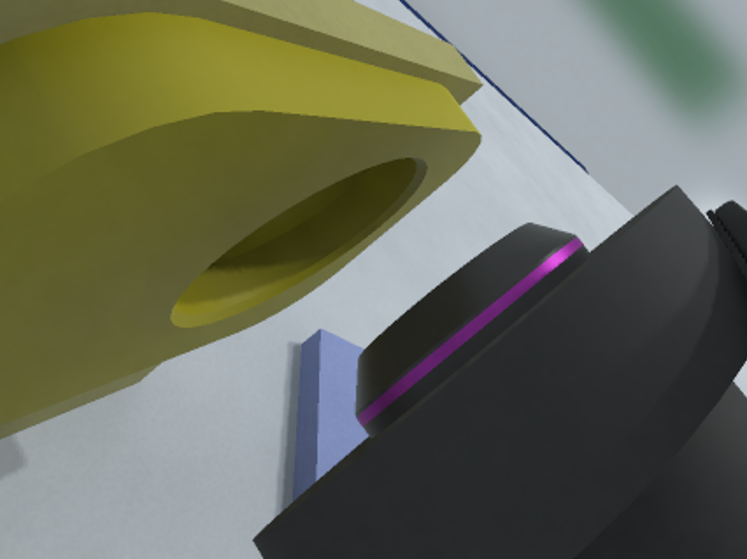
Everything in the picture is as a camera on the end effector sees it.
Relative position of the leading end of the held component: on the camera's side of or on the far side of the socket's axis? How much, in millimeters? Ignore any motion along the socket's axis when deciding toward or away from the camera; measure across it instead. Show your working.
Tip at [449, 289], socket at [313, 241]
Gap along the axis ≈ 14.8 mm
Pushed straight in, it lands at [378, 187]
Its miss has a component of 9.5 px towards the camera
Scale that way ≈ 2.07 px/mm
Offset = 9.5 / 2.07 = 4.6 mm
Final answer: 4.6 mm to the camera's side
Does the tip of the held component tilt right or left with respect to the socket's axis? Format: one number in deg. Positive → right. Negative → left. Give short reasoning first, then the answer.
Tip at [449, 289]
30 mm back along its center line: [618, 518]
If it were straight, that would be at [611, 523]
The difference has a component of 8.5 px right
At about 9.87 px/mm, that's 8.5 / 9.87 = 0.9 mm
Its back end leans asin(0.9 / 30) = 2° that way, so its tip points left
Final answer: -2
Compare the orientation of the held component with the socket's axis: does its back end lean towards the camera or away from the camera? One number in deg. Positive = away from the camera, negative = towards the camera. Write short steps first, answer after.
If it were straight, the held component would be seen about 86° from end-on
It's seen about 85° from end-on
Its back end leans 86 - 85 = 1° towards the camera, so its tip points away from the camera
Final answer: -1
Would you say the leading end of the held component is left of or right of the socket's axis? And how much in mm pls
9.7 mm right
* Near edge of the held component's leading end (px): [450, 275]
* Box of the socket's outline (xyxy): [180, 163, 420, 321]
